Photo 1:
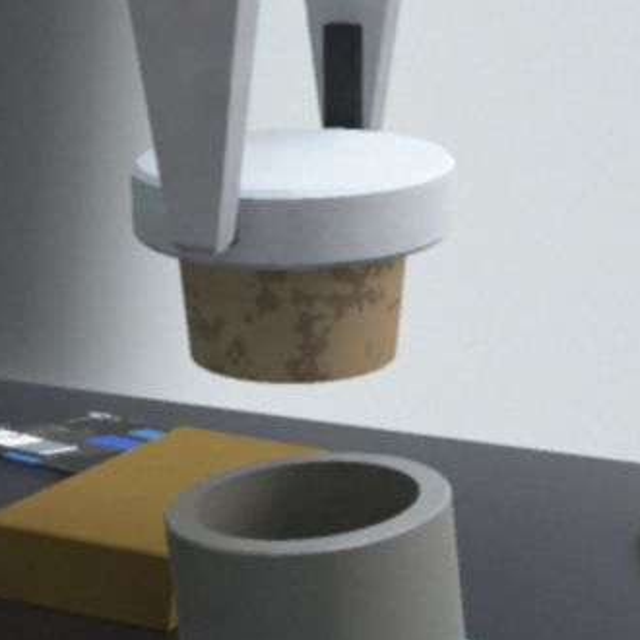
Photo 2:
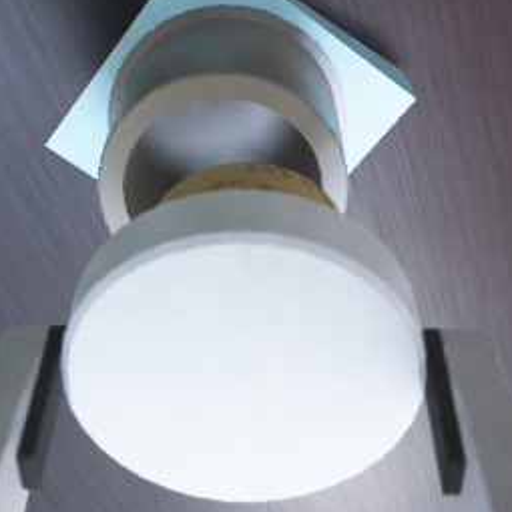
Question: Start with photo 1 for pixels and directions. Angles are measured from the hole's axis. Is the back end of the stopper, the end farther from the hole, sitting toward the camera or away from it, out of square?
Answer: Toward the camera
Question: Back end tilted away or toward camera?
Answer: toward
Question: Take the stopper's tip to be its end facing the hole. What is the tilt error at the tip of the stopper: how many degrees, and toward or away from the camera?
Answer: 3° away from the camera
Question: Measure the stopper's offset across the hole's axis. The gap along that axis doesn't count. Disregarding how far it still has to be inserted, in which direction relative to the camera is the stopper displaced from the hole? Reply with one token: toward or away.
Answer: away
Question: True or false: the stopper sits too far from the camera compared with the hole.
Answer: True
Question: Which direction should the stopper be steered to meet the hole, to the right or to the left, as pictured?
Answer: It should be steered to the left.
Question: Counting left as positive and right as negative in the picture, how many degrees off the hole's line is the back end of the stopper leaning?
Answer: -6°
